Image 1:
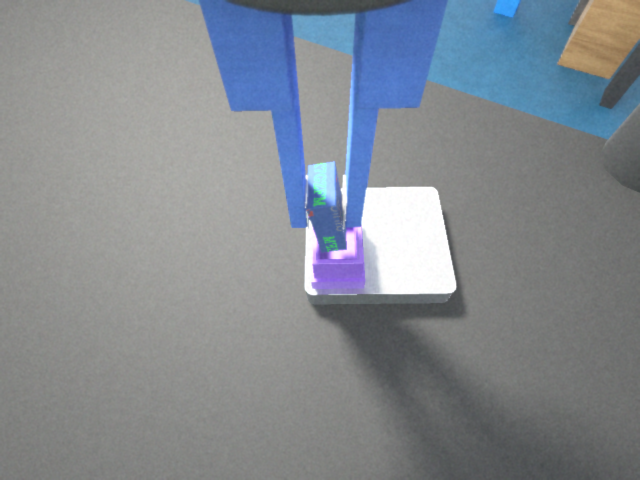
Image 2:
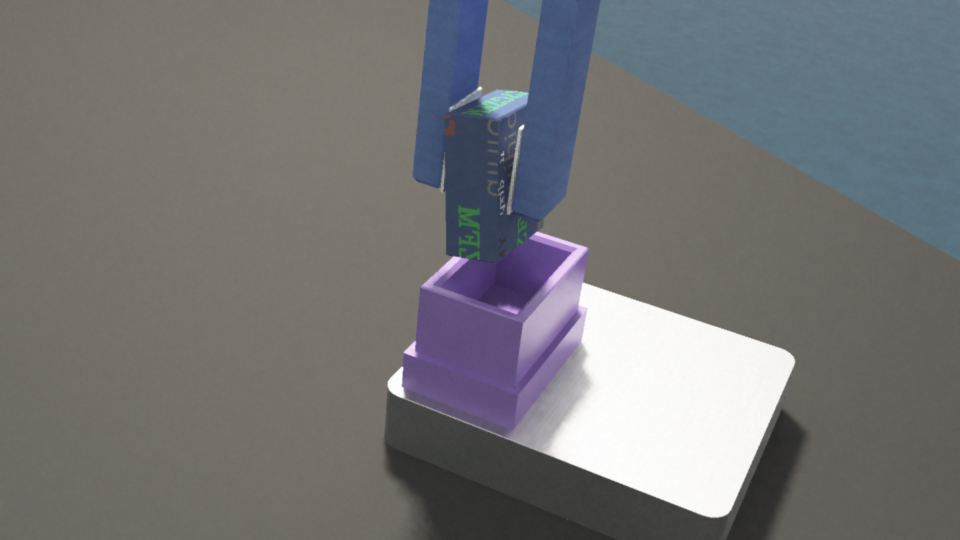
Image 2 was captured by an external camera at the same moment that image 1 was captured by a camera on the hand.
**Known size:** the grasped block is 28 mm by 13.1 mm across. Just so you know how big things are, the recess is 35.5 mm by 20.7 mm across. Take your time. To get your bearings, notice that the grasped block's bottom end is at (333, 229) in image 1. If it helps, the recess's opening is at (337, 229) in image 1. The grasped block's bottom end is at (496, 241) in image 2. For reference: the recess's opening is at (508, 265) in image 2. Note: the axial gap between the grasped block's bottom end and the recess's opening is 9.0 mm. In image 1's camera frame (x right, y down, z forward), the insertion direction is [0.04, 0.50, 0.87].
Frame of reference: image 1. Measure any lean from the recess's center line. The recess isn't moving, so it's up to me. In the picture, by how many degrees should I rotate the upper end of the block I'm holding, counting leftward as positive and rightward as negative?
-9°
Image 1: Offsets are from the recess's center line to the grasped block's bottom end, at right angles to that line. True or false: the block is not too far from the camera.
True
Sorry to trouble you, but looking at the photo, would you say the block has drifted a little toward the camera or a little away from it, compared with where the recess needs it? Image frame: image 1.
toward
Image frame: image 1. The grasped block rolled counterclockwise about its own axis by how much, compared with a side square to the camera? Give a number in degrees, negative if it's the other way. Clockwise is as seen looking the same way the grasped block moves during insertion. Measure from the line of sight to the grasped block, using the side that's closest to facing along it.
-12
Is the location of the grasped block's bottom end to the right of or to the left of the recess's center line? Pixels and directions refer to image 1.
left
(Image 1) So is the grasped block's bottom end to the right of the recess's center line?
no
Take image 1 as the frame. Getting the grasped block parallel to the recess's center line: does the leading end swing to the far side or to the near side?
far side
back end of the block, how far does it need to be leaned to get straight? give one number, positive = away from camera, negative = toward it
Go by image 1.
-6°
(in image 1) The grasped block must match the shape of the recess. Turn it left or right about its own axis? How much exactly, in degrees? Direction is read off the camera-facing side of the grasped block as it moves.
0°
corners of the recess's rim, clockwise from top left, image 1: (318, 203), (354, 202), (357, 257), (318, 258)
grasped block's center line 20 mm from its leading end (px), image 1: (326, 204)
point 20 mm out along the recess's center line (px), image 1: (337, 208)
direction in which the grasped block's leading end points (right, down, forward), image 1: [0.20, 0.58, 0.79]
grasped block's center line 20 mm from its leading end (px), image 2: (496, 161)
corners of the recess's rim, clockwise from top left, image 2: (438, 284), (501, 226), (572, 249), (516, 311)
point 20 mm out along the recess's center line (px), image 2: (517, 194)
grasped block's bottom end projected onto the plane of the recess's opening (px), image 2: (492, 273)
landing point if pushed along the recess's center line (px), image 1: (334, 238)
